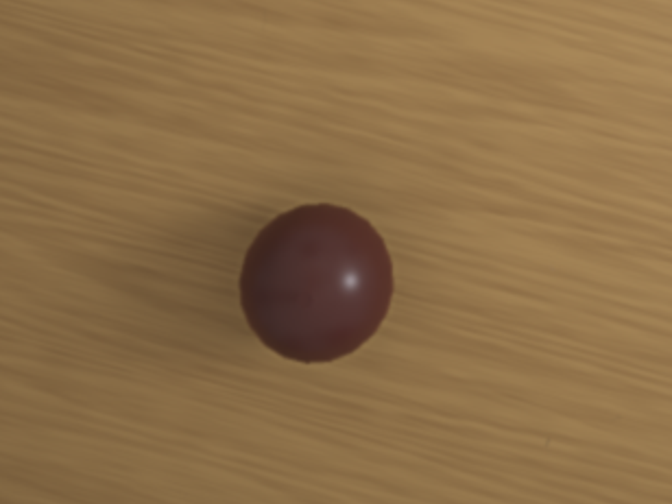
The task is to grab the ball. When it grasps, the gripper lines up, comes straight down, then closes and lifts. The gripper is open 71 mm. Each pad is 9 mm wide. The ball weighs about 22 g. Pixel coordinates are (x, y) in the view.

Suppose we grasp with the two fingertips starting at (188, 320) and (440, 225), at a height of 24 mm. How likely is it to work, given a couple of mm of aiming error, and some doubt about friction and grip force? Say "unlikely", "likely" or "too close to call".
likely
